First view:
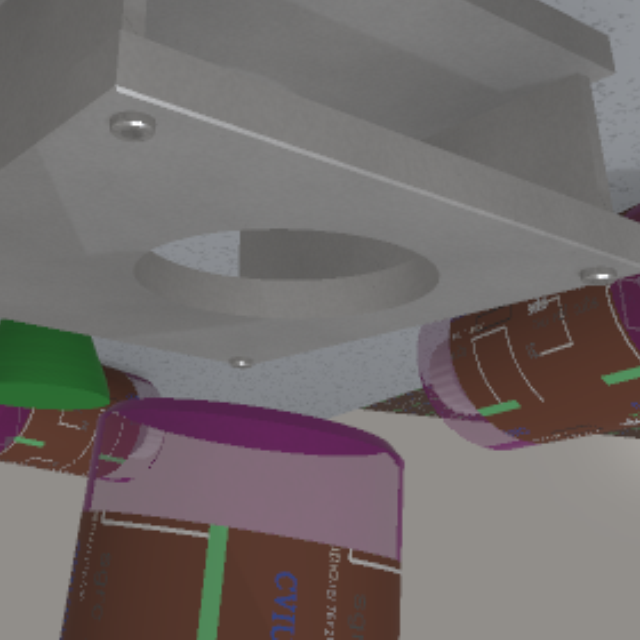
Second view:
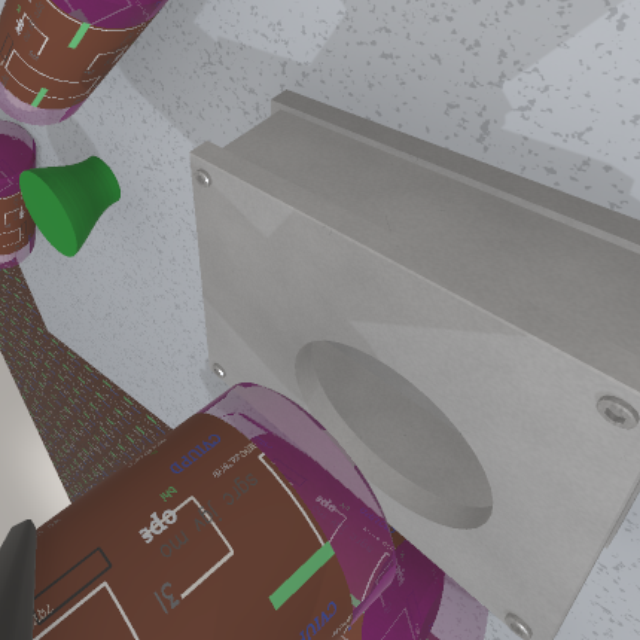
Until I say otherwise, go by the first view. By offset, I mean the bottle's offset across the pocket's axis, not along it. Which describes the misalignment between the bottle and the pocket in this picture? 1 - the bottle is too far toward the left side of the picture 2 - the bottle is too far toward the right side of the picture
1
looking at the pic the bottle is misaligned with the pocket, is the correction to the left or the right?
to the right
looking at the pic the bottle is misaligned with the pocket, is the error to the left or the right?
to the left
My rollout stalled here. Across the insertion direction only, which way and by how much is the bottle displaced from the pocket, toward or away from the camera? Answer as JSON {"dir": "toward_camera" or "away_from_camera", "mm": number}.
{"dir": "away_from_camera", "mm": 1.2}
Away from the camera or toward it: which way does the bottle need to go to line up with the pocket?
toward
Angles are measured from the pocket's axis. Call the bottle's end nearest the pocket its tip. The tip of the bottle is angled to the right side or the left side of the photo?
It is angled to the right side.
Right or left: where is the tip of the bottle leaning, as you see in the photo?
right
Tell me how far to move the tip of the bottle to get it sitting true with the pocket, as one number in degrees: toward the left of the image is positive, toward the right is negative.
5°
